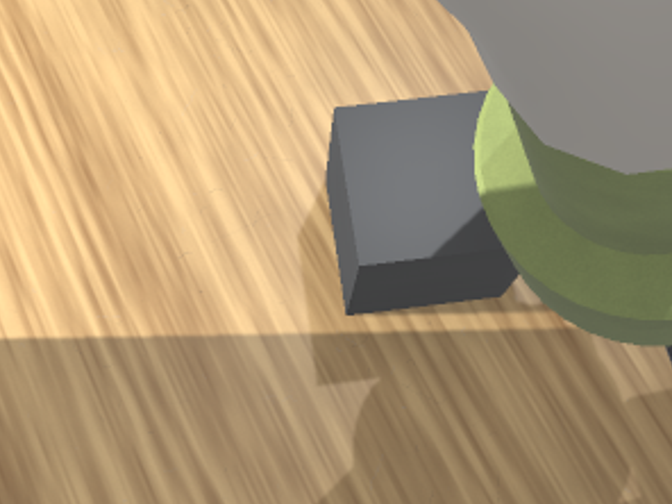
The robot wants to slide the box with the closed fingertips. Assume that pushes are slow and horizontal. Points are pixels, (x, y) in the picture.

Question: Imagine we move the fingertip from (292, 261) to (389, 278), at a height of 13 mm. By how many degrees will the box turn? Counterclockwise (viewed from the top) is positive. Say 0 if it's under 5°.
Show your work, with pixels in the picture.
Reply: In the picture, it goes mostly right.
The center of mass is at (422, 207). Projected to the push's height, it's at (415, 226).
The push's line passes below the center of mass.
Pushing right, below the center of mass, turns it counterclockwise.
Answer: 17
